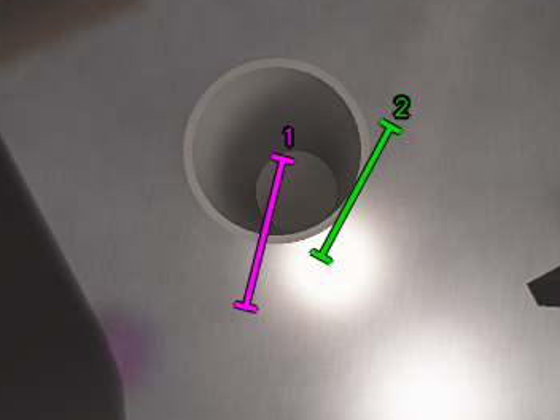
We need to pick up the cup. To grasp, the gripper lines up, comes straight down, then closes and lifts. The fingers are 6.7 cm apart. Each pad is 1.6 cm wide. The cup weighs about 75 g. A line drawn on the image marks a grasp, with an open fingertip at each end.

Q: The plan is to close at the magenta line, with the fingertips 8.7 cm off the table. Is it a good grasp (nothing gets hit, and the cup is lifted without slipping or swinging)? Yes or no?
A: Yes
